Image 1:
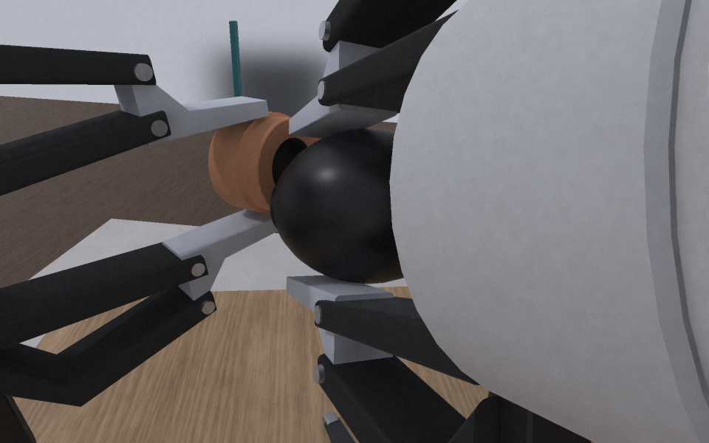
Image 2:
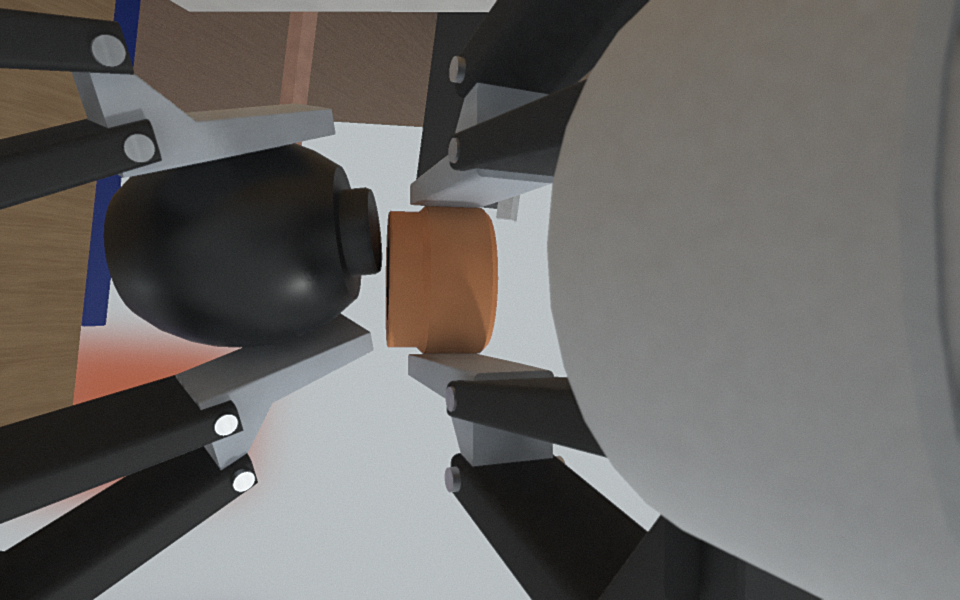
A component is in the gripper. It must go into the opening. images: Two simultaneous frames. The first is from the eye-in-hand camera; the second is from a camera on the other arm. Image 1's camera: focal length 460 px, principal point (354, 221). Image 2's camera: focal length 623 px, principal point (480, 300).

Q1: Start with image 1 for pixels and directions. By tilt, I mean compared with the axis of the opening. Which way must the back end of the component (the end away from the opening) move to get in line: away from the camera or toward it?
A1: Toward it

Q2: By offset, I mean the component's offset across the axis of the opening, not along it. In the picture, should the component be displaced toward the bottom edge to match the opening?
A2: No

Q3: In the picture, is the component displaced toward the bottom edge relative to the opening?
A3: Yes

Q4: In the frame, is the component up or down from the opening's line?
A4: It's down from the line in the frame.

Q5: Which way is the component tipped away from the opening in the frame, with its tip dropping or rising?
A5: dropping

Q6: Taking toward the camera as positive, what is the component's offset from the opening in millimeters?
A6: 2.8 mm
